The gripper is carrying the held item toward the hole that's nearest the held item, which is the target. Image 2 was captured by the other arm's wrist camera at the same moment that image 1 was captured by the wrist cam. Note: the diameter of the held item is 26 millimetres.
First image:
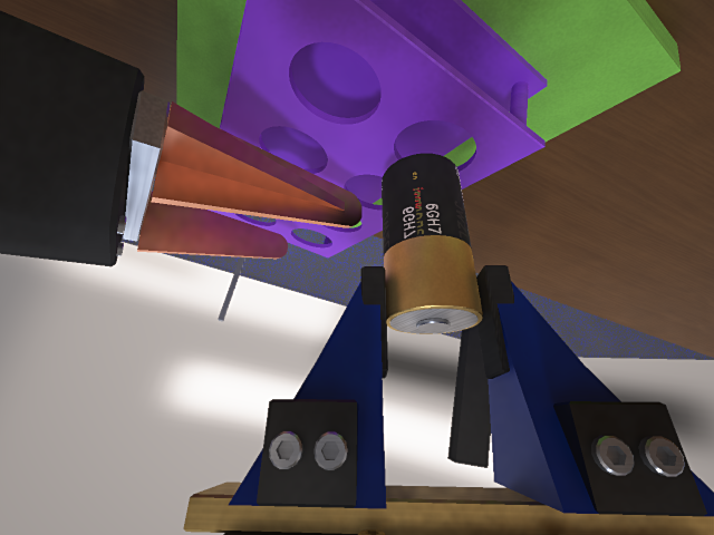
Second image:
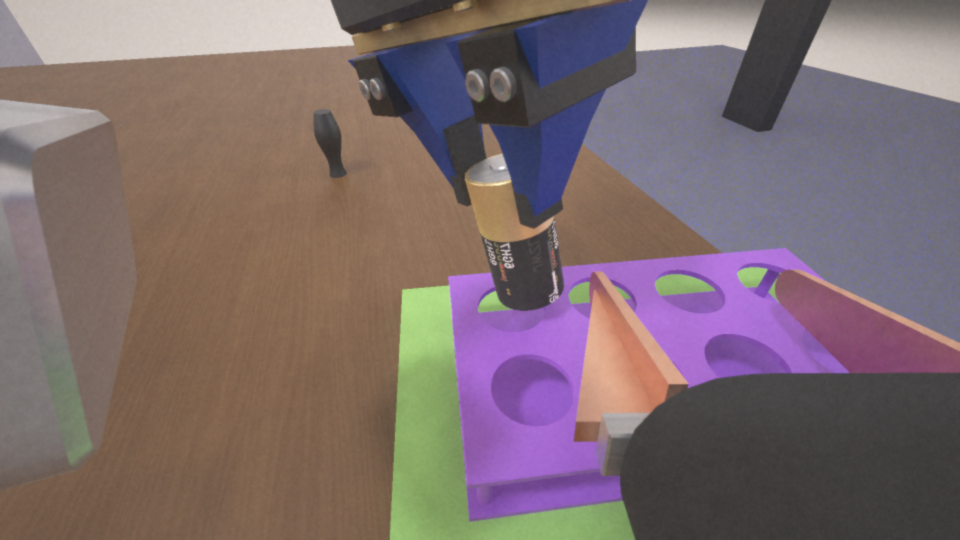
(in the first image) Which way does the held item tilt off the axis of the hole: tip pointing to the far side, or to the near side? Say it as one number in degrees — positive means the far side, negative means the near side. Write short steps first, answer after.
If it were straight, the held item would be seen about 55° from end-on
It's seen about 49° from end-on
Its rear end leans 55 - 49 = 6° to the near side, so its tip points to the far side
Final answer: 6

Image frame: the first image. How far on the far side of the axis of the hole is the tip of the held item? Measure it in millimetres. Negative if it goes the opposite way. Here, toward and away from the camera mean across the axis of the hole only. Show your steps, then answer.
The first image: tip at (419, 181), hole at (433, 151)
The second image: tip at (530, 288), hole at (511, 306)
Let g be the gap along the axis, d the offset away from the first image's camera, and s the offset to the right in the first image
s ≈ -3.0 mm
In the first image it looks 9.9 mm out along the axis: 0.77 g + 0.64 d + 0.01 s = 9.9
In the second image it looks 6.8 mm across the axis (right is positive): 0.68 d - 0.74 s = 6.8
Solving: g = 7.3 mm, d = 6.7 mm
Final answer: 6.7

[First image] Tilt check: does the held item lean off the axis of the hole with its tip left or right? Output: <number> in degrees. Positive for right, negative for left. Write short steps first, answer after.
Tip at (419, 181)
50 mm back along its center line: (432, 322)
If it were straight, that would be at (393, 324)
The difference has a component of 37.7 px right
At about 3.59 px/mm, that's 37.7 / 3.59 = 10.5 mm
Its rear end leans asin(10.5 / 50) = 12° that way, so its tip points left
Final answer: -12
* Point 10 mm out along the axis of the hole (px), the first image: (429, 176)
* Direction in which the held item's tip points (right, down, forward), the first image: [0.01, -0.90, 0.45]
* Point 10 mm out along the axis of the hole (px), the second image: (512, 287)
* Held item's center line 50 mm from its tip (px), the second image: (504, 166)
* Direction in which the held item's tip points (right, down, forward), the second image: [0.23, 0.80, 0.55]
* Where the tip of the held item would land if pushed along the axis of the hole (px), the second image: (528, 302)
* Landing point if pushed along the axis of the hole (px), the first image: (422, 163)
